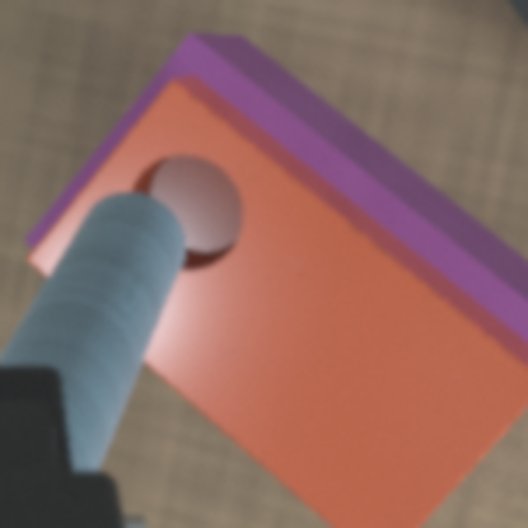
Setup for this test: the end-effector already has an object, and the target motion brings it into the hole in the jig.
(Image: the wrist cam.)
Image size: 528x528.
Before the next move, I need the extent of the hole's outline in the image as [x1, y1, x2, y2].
[127, 154, 243, 270]
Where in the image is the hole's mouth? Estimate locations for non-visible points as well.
(184, 212)
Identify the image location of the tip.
(132, 241)
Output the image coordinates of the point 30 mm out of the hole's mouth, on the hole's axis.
(154, 236)
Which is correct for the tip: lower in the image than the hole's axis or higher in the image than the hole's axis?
lower
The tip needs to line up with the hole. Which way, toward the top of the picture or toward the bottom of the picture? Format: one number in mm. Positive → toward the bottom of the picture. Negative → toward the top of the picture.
-2.5
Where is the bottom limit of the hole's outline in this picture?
(185, 270)
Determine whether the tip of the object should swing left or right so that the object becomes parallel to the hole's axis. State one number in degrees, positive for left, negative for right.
2
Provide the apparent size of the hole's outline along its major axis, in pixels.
119 px
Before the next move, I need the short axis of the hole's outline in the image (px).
113 px
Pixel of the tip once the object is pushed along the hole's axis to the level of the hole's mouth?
(152, 226)
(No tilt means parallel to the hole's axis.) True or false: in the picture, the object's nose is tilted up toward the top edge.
True
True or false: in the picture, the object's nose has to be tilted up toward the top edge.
False
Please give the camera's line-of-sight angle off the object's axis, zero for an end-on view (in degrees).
26 degrees
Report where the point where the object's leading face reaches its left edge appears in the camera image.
(80, 239)
